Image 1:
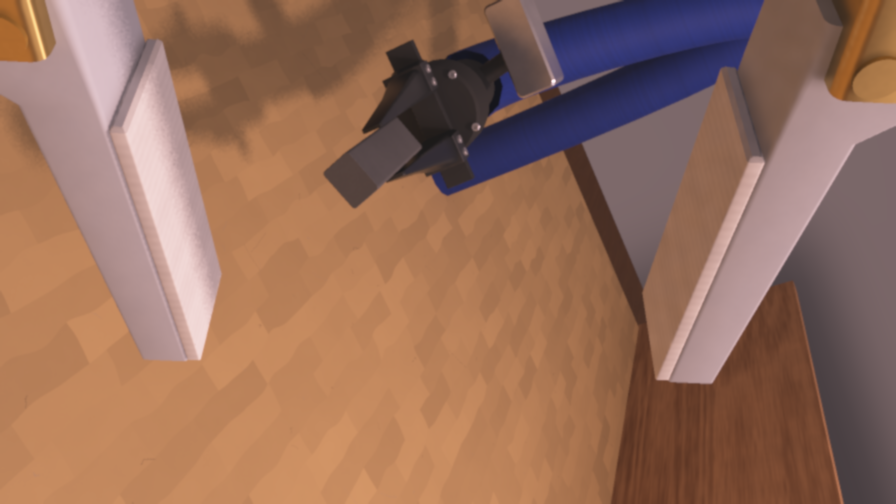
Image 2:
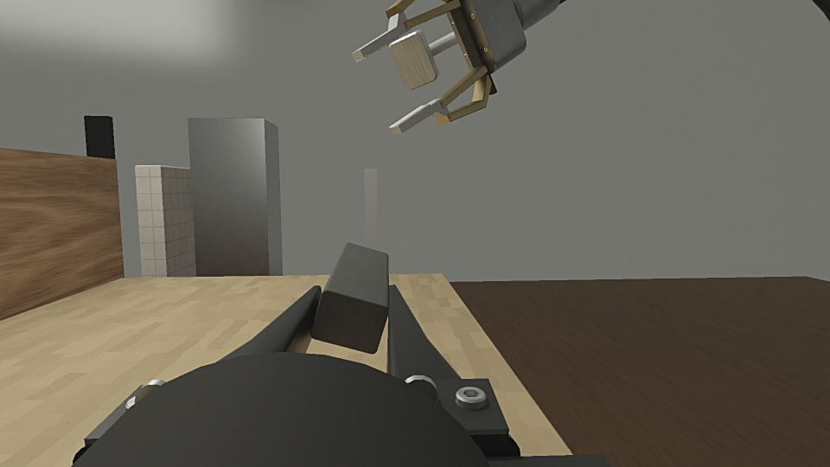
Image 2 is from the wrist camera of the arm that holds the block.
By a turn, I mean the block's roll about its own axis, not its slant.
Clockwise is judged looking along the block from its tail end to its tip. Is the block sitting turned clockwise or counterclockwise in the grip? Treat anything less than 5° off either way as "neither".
clockwise

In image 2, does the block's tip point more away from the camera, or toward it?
away
